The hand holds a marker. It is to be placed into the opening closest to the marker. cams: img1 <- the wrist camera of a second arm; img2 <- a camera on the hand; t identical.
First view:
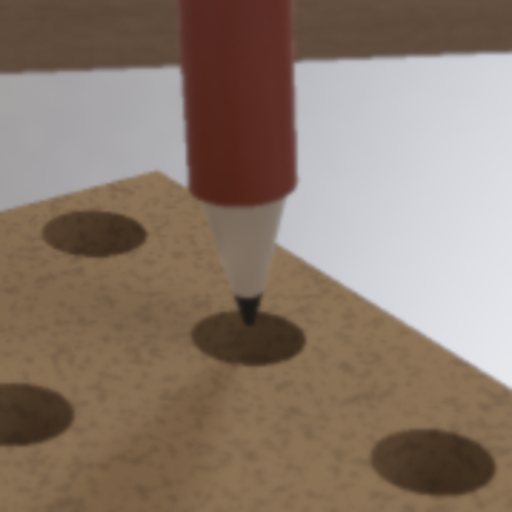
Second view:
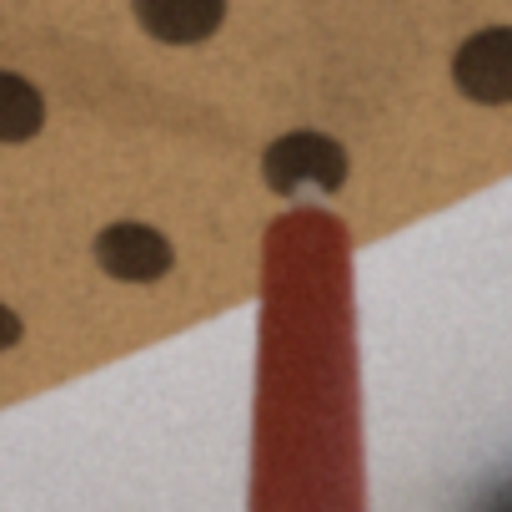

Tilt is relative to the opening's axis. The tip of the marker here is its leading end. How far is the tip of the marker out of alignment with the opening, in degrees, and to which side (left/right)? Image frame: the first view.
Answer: 5 degrees, right
